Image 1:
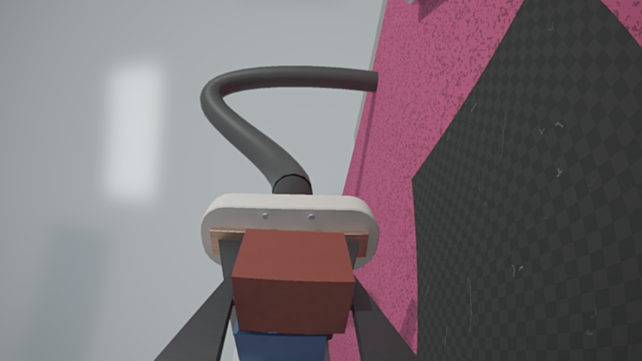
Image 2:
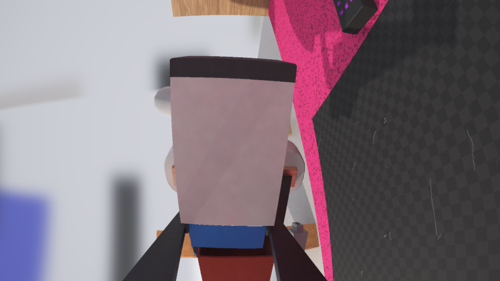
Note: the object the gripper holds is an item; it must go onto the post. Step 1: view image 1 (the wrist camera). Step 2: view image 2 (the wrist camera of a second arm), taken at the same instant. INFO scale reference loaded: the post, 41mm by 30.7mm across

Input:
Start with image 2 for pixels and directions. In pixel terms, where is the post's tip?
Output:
(227, 229)

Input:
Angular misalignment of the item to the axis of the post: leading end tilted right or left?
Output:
left

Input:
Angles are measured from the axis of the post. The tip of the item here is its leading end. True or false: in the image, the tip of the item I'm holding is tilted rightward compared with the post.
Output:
False

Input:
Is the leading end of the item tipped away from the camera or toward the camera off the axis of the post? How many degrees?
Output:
toward, 3 deg

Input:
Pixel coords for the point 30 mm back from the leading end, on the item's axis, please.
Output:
(235, 262)

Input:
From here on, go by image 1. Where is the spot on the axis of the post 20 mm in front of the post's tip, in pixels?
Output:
(279, 280)

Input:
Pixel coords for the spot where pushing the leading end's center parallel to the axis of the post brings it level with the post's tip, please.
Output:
(292, 312)

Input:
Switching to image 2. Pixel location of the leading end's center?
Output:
(235, 235)

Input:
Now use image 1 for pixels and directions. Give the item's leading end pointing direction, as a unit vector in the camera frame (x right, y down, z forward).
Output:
[-0.07, 0.93, 0.37]

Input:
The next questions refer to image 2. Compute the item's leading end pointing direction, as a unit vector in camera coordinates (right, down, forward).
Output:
[0.04, -0.90, -0.43]

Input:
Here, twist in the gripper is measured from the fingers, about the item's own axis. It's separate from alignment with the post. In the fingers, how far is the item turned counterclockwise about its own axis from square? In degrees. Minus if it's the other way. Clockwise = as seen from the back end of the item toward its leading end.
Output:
0

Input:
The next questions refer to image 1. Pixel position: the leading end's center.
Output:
(292, 305)

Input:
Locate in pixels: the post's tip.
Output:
(281, 312)

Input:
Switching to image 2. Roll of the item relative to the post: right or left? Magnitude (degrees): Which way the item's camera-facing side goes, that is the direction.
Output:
0 deg

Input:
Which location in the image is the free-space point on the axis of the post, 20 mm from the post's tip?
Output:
(227, 250)

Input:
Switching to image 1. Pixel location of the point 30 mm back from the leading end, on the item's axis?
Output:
(294, 254)

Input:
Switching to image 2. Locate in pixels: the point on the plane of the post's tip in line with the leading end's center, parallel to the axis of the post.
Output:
(236, 230)

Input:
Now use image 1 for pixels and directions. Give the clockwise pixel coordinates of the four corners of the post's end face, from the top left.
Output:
(243, 291), (322, 293), (326, 336), (233, 333)
